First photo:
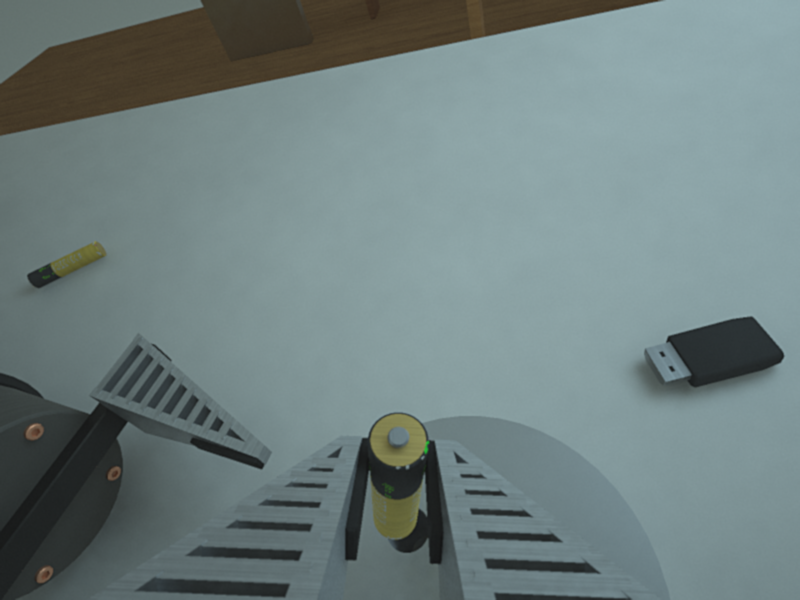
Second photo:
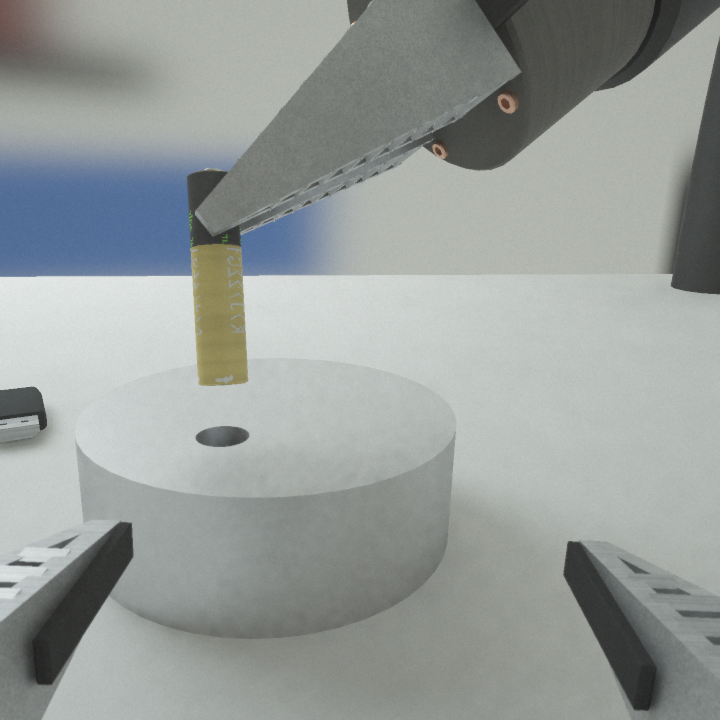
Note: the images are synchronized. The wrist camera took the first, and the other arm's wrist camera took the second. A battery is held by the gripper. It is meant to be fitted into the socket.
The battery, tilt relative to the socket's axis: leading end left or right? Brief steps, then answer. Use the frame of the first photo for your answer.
Leading end at [395, 516]
30 mm back along its center line: [397, 469]
If it were straight, that would be at [356, 469]
The difference has a component of 39.5 px right
At about 4.97 px/mm, that's 39.5 / 4.97 = 7.9 mm
Its upper end leans asin(7.9 / 30) = 15° that way, so its leading end points left
Answer: Left
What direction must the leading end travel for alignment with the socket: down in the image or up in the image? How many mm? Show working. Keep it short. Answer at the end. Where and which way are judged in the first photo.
Leading end at [395, 516], socket at [407, 528]
Gap along the axis ≈ 12.0 mm
Pushed straight in, it lands at [406, 530]
Its miss has a component of 1.8 px down in the image
Scale that way ≈ 4.08 px/mm
Offset = 1.8 / 4.08 = 0.4 mm
Answer: 0.4 mm up
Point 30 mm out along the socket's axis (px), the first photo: [375, 488]
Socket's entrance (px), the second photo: [222, 436]
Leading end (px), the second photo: [223, 384]
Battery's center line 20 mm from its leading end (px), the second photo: [218, 289]
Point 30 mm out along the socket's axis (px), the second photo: [218, 300]
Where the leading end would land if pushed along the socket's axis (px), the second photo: [225, 436]
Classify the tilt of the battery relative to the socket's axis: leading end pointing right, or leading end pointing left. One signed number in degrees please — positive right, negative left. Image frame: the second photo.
1
